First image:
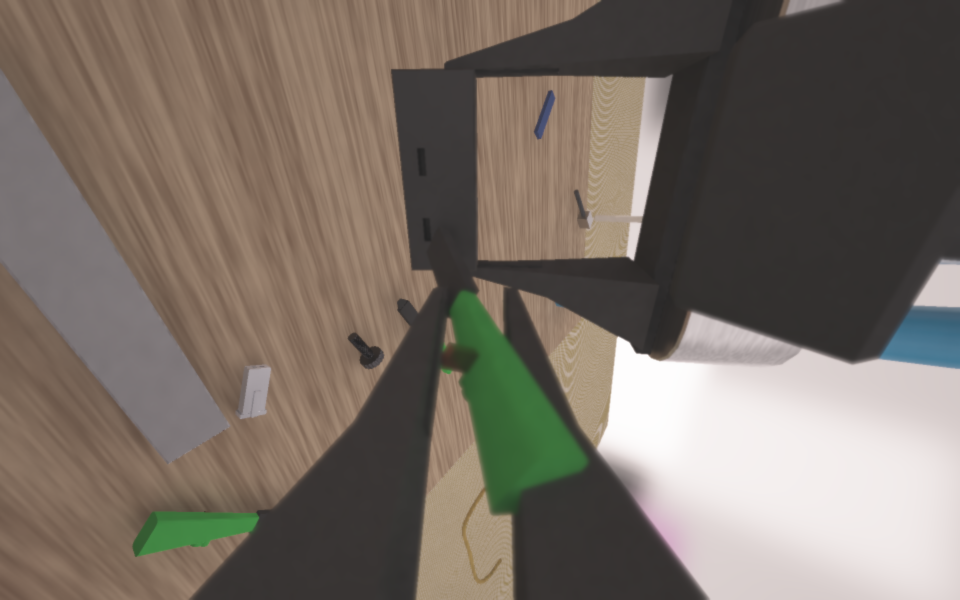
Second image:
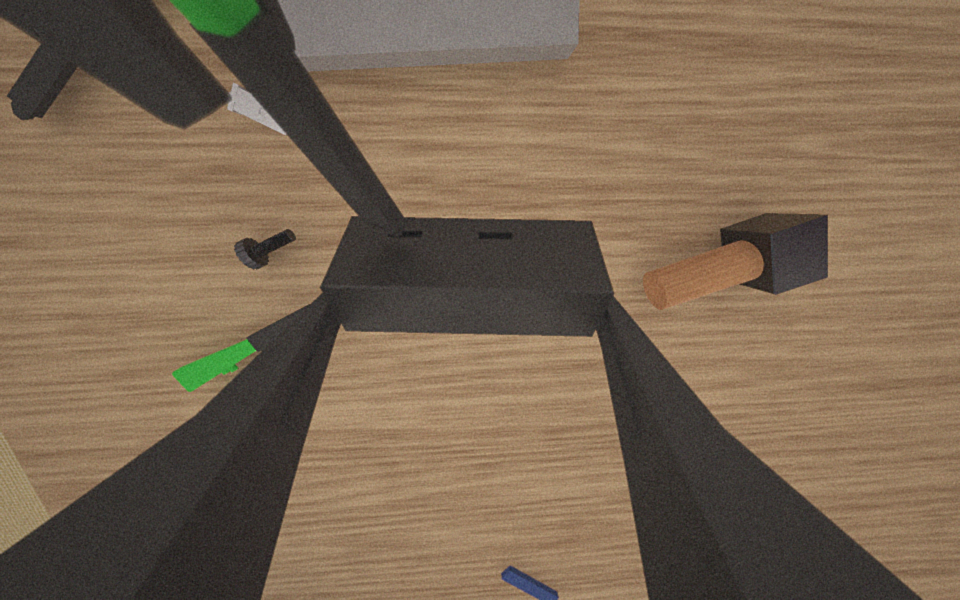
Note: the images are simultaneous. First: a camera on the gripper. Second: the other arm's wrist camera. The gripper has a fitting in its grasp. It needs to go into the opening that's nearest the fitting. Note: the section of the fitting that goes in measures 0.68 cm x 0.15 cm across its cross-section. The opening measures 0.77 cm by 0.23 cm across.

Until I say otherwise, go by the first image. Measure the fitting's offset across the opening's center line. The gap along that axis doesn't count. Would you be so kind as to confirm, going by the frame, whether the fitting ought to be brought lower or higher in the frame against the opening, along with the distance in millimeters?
Higher, 1.2 mm

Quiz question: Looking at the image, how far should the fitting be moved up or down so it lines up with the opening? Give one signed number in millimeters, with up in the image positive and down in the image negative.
+1.2 mm

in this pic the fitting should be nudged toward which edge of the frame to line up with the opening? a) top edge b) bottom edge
a

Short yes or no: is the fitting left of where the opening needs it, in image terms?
No

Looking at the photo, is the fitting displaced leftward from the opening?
No

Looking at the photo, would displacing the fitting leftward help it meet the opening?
Yes

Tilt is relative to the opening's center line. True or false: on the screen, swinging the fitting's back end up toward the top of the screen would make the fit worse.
False

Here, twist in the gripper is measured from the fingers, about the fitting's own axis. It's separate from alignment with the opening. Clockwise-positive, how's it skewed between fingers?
+31°

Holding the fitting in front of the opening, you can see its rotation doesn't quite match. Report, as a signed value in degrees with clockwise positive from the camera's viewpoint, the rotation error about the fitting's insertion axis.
+29 degrees

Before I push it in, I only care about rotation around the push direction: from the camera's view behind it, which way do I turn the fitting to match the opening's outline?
Counterclockwise

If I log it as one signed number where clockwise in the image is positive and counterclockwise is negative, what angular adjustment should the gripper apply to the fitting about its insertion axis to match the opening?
-29°

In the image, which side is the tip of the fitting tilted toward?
Left
